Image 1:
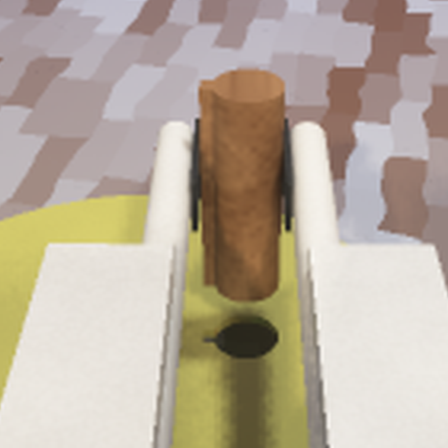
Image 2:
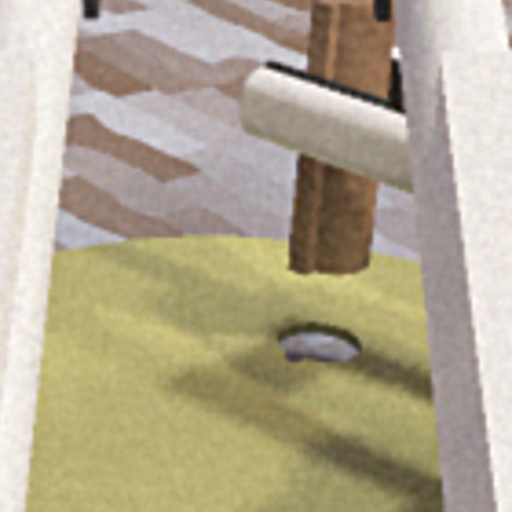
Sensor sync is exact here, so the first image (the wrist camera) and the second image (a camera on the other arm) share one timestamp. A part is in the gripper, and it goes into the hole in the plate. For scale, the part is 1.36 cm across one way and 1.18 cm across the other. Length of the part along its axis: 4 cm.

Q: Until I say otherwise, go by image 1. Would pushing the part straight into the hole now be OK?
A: Yes. It's lined up and straight, so push it straight in.
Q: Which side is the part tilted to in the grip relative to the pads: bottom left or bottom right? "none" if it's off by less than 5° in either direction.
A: none
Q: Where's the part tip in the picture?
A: (246, 281)
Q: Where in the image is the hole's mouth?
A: (246, 336)
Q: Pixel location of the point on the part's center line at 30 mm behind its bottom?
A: (247, 137)
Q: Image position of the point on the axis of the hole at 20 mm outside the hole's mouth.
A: (246, 250)
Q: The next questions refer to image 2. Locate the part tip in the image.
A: (329, 257)
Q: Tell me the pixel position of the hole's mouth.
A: (319, 341)
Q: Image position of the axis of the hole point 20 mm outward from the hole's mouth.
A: (332, 212)
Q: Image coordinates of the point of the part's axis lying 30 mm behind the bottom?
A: (349, 58)
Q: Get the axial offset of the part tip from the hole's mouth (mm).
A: 13.2 mm
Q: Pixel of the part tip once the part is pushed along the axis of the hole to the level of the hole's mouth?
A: (320, 342)
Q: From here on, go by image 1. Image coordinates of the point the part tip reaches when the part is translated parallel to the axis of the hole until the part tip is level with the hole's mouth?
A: (246, 336)
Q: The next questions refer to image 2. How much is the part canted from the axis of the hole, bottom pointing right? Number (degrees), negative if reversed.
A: 0
